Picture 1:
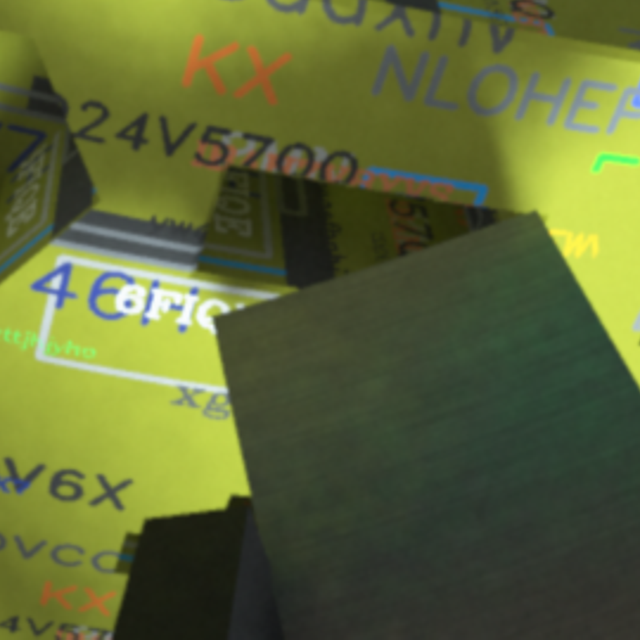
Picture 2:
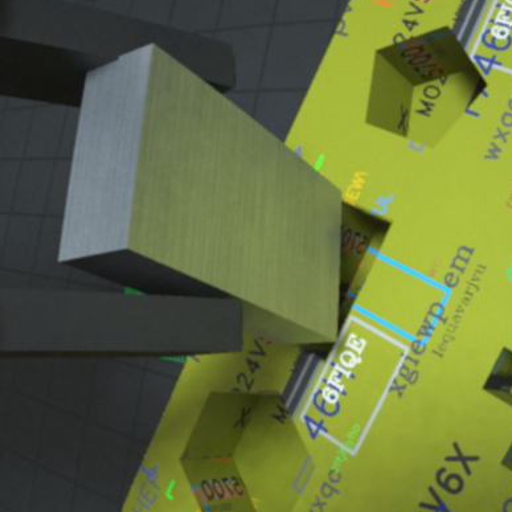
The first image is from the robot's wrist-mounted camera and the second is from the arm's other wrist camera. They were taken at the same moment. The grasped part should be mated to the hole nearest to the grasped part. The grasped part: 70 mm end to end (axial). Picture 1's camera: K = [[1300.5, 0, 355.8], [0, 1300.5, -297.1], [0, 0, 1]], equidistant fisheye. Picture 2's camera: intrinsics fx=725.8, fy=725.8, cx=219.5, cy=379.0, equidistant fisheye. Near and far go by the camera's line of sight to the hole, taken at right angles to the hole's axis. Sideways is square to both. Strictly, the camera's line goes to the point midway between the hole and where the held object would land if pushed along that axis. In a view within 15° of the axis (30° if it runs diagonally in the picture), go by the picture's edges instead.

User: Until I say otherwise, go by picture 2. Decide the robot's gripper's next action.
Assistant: Tilt the grasped part's back end 7° toward the bottom of the picture, pivoting on its leading end. Twist it 30° clockwise, as seen from its back end. Move the grasped part 1.0 mm toward the bottom of the picture. Then push it straight in.

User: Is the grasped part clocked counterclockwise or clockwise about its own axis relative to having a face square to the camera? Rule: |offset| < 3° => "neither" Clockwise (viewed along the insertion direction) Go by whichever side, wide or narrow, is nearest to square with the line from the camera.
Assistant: Counterclockwise
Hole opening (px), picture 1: (369, 249)
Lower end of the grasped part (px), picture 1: (390, 312)
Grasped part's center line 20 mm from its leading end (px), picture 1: (440, 439)
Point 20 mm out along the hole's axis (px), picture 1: (392, 365)
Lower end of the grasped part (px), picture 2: (310, 267)
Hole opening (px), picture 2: (331, 278)
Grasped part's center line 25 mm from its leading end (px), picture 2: (254, 233)
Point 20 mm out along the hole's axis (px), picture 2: (289, 264)
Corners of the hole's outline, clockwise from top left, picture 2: (337, 198), (390, 222), (324, 361), (276, 331)
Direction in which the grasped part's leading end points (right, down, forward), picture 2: [0.58, 0.16, 0.80]
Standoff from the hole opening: 11.2 mm
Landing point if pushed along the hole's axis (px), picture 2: (333, 274)
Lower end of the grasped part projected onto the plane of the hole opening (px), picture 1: (378, 250)

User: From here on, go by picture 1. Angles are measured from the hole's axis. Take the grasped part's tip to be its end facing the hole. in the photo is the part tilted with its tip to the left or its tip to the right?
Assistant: left

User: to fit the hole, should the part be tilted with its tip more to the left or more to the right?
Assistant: right
